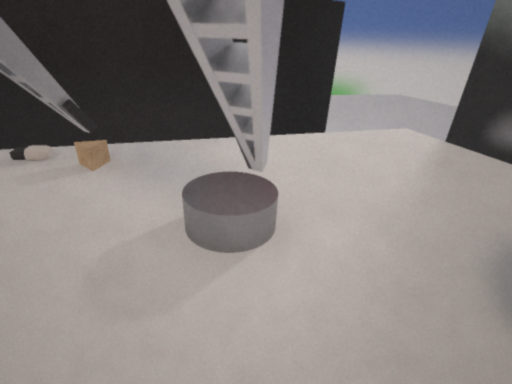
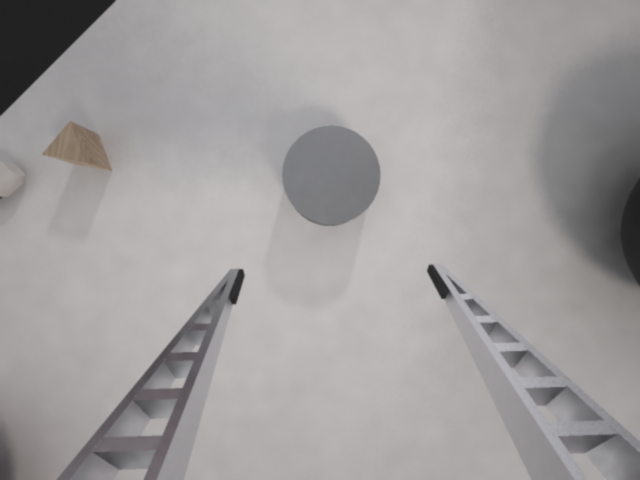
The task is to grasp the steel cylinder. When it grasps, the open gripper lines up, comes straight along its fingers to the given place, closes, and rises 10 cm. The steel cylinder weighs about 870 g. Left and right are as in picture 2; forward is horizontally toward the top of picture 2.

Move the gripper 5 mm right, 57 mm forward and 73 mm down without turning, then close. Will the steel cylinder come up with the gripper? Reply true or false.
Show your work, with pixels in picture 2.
Open fingertips: (275, 187) and (394, 185)
Their height above the table: 7 mm
Way in: clear.
The fingers overlap it by 29 mm from their tips.
Width at the pads: 68 mm
Once gripped, the pads press on it about 5° from head-on.
Weight: about 870 g
Center of mass: (330, 179)
The pads can hold that.
Answer: true

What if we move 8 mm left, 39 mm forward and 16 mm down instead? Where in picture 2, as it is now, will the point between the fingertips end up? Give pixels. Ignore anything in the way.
(320, 197)

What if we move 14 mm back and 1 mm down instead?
(336, 297)
